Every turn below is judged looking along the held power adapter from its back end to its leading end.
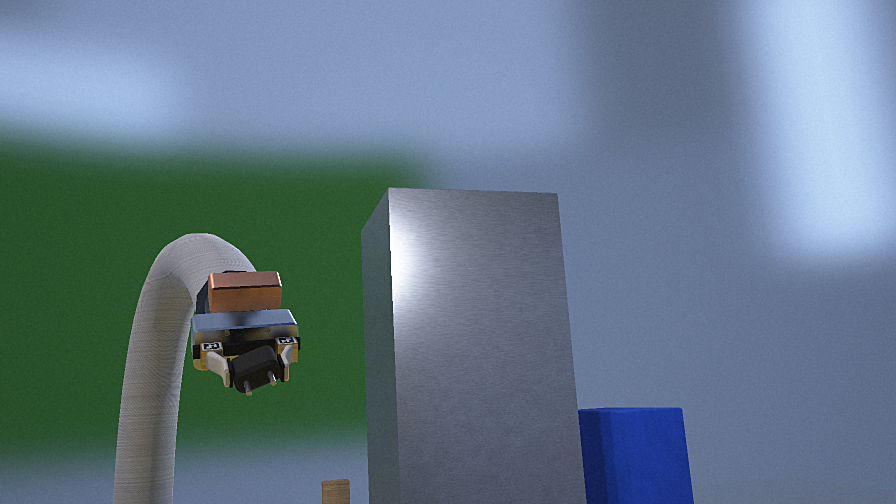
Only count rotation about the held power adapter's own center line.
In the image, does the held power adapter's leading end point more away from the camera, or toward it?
Toward

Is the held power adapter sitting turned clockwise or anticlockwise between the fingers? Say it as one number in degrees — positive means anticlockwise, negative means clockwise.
-20
